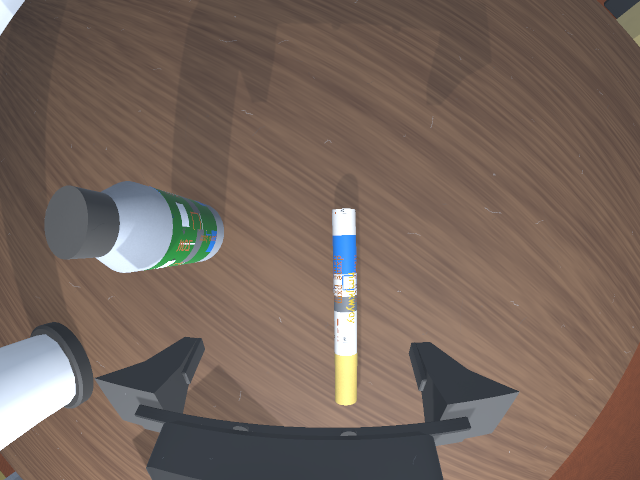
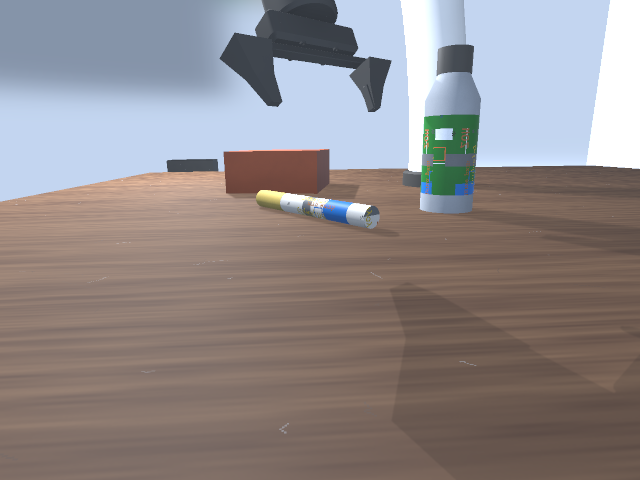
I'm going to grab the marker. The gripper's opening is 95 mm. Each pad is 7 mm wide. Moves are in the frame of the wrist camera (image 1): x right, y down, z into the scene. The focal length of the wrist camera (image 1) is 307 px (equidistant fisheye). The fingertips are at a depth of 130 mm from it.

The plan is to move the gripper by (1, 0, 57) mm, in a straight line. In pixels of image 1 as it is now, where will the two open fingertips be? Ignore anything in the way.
(237, 315) and (386, 318)

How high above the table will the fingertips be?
30 mm

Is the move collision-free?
Yes.
